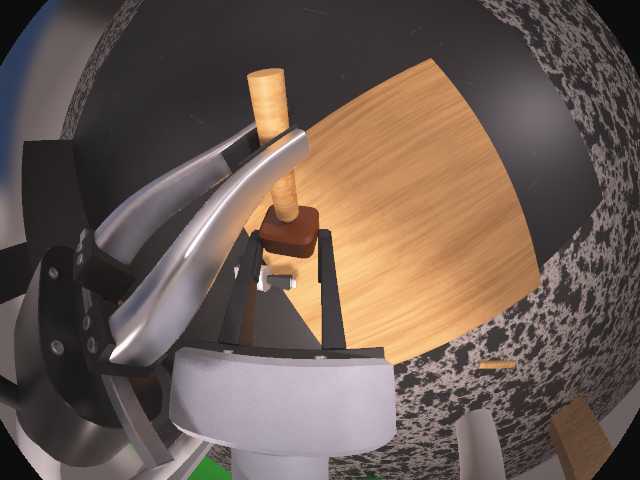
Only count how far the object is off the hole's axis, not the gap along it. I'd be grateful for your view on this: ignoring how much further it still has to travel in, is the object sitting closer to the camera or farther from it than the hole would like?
closer

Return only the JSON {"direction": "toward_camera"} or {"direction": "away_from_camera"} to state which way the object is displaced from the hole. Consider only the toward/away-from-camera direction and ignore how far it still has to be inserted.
{"direction": "toward_camera"}

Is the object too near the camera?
Yes
